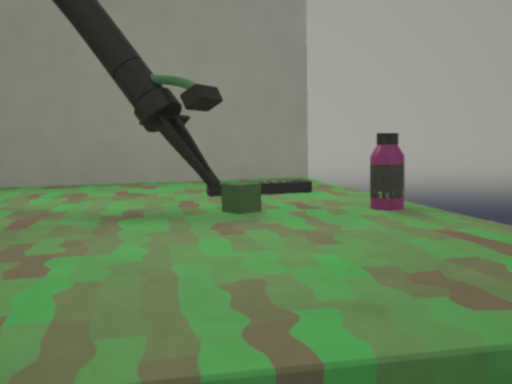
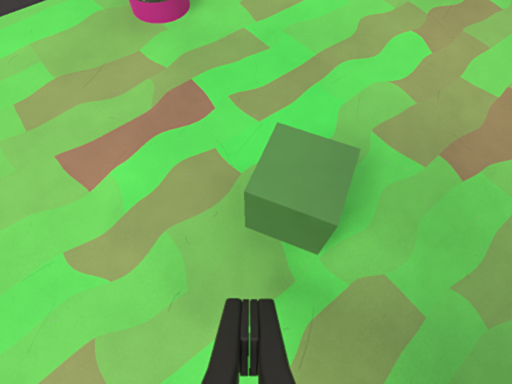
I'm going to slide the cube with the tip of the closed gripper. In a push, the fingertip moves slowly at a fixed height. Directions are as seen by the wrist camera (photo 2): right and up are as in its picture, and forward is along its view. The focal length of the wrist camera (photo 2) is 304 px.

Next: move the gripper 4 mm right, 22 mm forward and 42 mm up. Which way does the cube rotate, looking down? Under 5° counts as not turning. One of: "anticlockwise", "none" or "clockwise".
clockwise
